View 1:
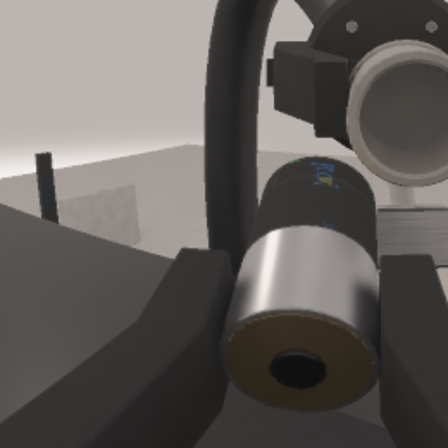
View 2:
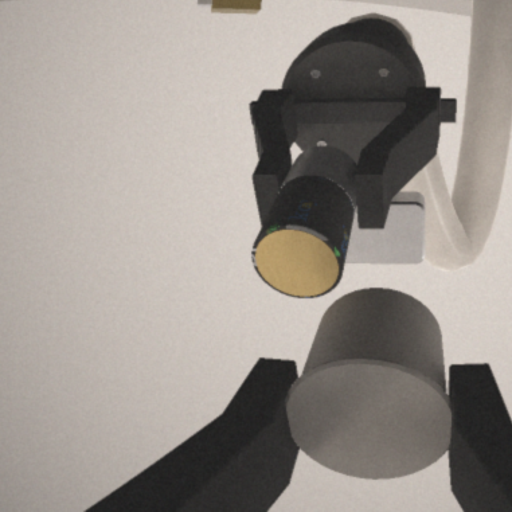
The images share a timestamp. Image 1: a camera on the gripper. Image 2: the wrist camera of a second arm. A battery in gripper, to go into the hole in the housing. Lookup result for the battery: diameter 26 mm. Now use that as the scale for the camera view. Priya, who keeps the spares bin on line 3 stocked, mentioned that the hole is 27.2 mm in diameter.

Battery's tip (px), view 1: (318, 205)
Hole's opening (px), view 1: (416, 120)
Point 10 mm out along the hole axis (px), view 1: (421, 127)
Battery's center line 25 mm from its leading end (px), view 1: (310, 272)
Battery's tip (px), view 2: (296, 264)
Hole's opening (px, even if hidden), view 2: (379, 341)
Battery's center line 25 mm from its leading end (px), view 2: (312, 215)
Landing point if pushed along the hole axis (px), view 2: (288, 277)
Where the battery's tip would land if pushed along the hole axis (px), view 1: (320, 195)
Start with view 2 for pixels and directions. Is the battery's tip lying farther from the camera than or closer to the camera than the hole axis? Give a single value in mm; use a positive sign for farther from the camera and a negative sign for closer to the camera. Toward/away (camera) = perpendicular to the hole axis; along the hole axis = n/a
-10
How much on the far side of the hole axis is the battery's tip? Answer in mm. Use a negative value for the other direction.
-10
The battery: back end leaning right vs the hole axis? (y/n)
No
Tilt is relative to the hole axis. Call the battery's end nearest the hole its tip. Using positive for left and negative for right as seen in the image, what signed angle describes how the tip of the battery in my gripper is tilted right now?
-5°
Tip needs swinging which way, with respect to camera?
Toward the camera.
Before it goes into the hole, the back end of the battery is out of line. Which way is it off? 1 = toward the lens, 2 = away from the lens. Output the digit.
1
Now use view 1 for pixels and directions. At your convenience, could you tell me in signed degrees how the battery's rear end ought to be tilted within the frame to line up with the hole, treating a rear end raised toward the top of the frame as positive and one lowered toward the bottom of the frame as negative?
+15°
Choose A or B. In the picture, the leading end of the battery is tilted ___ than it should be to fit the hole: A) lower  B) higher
B
